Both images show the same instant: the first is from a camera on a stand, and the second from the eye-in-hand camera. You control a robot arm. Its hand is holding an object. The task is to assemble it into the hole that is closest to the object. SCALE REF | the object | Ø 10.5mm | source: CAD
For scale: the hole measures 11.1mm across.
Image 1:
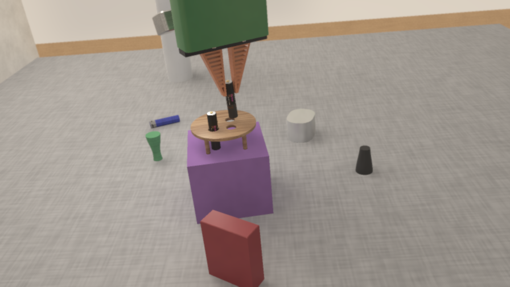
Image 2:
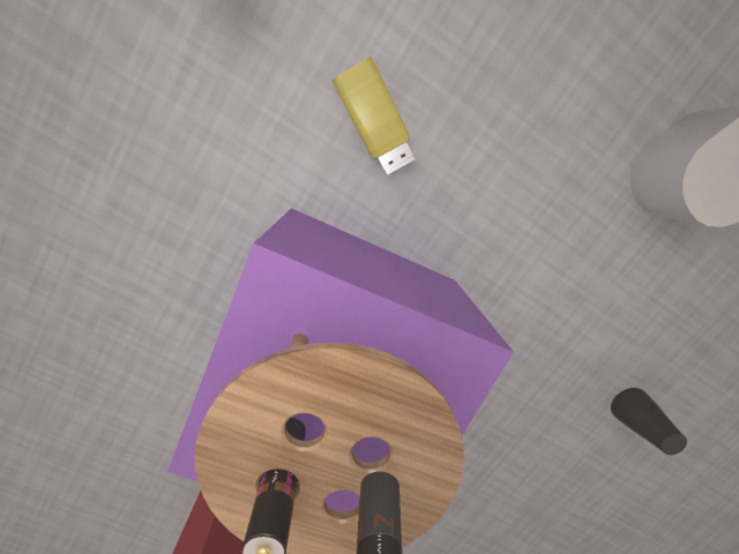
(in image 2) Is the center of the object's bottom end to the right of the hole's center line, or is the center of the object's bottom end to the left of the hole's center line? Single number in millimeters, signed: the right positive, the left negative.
2

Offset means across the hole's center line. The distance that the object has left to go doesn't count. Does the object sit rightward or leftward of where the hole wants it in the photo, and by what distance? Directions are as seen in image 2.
Rightward, 2 mm

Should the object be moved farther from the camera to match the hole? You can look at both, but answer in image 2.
No

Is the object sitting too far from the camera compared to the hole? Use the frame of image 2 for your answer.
Yes

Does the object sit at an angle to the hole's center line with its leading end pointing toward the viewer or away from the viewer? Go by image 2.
toward

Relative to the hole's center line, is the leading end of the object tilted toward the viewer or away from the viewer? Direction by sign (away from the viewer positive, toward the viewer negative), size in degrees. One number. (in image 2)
-3

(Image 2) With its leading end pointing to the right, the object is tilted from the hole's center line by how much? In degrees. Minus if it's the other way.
5

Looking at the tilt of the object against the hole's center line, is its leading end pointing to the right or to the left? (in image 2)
right
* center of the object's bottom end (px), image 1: (233, 116)
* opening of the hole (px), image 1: (230, 119)
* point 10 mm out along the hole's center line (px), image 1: (229, 111)
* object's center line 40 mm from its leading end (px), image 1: (228, 85)
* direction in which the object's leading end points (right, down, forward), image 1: [0.11, 0.83, 0.55]
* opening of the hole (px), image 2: (371, 455)
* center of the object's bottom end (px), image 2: (380, 484)
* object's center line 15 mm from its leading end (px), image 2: (379, 538)
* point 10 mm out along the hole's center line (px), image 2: (373, 483)
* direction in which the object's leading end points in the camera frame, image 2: [0.03, -0.37, 0.93]
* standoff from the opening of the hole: 5 mm
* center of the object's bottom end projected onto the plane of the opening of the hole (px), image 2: (378, 470)
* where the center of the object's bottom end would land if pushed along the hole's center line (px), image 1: (233, 120)

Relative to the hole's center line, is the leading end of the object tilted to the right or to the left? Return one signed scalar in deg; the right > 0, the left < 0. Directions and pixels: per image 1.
3

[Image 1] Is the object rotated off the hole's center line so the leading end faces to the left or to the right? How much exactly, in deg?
right, 3°
